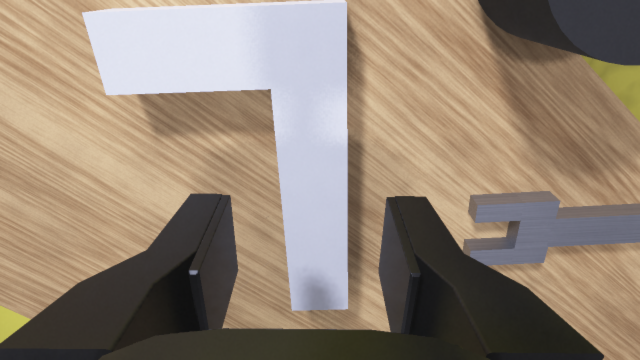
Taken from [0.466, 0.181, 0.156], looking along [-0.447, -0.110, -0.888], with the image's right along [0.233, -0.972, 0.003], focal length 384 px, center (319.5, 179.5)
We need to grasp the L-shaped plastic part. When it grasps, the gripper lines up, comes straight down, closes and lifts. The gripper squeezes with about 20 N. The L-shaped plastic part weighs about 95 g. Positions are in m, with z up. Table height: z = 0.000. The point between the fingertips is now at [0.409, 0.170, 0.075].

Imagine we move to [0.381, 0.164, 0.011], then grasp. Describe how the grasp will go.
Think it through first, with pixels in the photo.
Open fingertips: [270, 202] and [356, 203]
Their height above the table: 0.011 m
Way in: clear.
The fingers overlap it by 0.009 m from their tips.
Width at the pads: 0.027 m
Once gripped, the pads press on it head-on.
Weight: about 95 g
Center of mass: [280, 141], 0.032 m horizontally from the middle of where it's gripped
The pads can hold that.
Answer: It's held firmly, and lifts cleanly.
